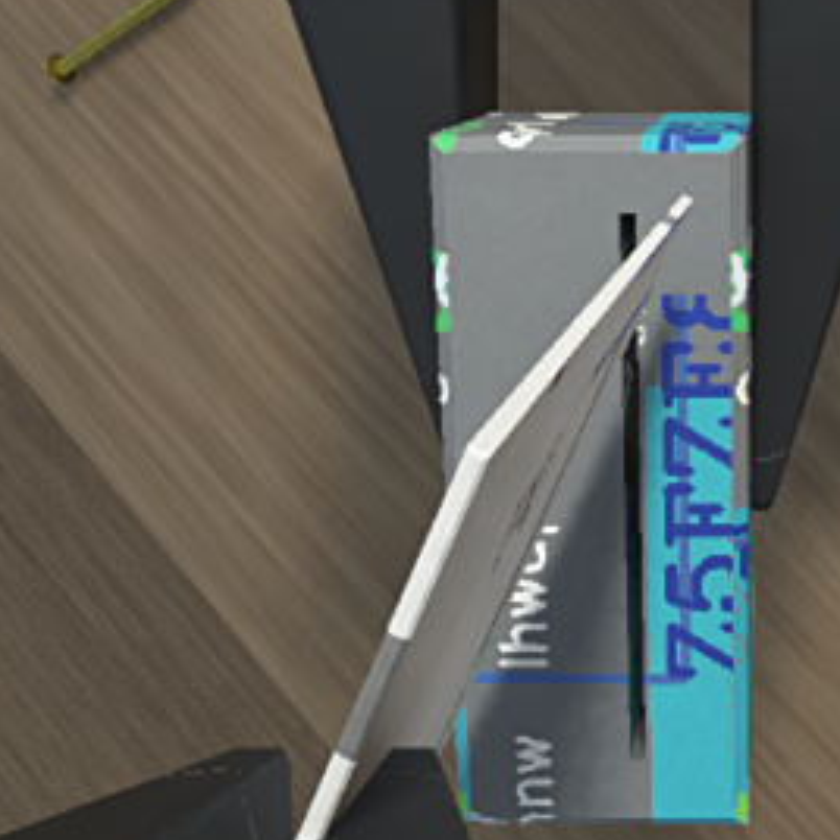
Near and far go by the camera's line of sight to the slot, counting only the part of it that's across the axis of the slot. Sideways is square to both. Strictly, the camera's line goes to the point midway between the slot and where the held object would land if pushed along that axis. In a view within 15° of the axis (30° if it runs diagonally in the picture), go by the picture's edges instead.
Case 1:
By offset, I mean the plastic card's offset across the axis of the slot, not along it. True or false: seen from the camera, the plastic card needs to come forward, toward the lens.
False
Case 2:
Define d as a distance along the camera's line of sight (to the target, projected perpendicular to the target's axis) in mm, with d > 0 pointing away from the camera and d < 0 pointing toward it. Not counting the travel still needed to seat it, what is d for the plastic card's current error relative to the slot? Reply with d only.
-3.3
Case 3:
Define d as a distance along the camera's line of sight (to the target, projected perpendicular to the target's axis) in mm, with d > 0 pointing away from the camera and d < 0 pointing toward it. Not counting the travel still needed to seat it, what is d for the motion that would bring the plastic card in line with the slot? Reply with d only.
3.3
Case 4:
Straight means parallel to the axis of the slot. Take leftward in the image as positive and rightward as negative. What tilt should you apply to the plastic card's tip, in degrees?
2°
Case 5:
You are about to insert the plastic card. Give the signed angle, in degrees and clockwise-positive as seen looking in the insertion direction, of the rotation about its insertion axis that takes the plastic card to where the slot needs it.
-25°
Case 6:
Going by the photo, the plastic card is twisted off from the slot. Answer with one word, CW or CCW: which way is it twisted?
CW
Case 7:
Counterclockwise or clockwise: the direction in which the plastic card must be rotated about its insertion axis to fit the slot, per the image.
counterclockwise
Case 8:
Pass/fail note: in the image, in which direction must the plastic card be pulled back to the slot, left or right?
Right
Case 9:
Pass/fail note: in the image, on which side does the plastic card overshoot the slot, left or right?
Left
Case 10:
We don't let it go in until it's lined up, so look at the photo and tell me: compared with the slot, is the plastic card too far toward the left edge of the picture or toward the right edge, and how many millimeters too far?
Toward the left edge, 6.8 mm
